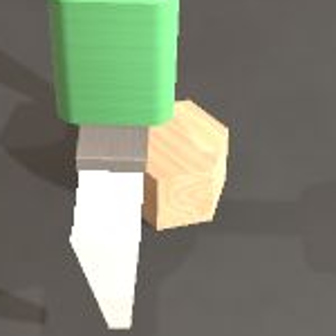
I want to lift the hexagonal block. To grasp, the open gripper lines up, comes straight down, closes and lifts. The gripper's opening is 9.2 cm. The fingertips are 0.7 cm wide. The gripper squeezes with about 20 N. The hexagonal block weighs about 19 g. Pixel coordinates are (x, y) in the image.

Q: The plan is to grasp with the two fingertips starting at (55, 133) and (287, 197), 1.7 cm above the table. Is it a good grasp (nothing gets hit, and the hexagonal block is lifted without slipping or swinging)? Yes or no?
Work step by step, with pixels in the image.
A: Way in: clear.
The fingers overlap it by 1.2 cm from their tips.
Width at the pads: 3.6 cm
Once gripped, the pads press on it head-on.
Weight: about 19 g
Center of mass: (173, 164), 0.3 cm horizontally from the middle of where it's gripped
The pads can hold that.
Answer: Yes
